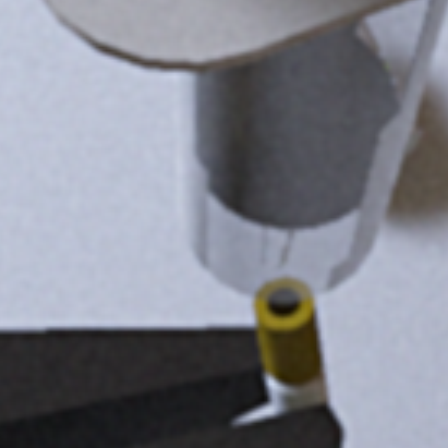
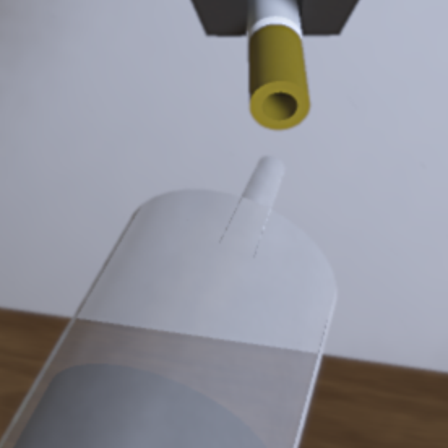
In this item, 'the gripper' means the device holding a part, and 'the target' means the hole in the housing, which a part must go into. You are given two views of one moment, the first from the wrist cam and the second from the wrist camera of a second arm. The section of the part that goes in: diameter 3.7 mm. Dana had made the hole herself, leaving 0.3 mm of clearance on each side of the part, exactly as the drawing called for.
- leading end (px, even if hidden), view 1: (274, 256)
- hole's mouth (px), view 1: (283, 302)
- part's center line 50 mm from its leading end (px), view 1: (302, 43)
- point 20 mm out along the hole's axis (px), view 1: (265, 199)
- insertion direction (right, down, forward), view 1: [0.08, 0.62, 0.78]
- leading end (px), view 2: (271, 166)
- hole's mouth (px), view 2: (279, 106)
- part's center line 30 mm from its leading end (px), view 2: (169, 411)
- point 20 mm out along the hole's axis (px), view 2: (289, 226)
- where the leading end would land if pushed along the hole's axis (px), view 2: (267, 102)
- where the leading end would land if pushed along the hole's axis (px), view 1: (284, 314)
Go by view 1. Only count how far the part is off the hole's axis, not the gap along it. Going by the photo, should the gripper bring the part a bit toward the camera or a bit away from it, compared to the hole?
A bit away from the camera, 2 mm.
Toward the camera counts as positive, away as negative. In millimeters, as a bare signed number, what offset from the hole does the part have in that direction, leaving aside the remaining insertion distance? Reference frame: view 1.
2
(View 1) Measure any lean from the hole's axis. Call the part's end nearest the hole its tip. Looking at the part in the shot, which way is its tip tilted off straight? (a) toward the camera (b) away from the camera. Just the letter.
b
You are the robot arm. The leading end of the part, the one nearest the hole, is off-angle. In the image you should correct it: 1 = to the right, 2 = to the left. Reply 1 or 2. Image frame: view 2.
2
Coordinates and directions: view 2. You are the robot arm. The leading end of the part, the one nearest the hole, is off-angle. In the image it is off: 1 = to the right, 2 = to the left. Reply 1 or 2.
1
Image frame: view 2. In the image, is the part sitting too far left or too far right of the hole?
Left
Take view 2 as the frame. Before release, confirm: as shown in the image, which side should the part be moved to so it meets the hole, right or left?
Right
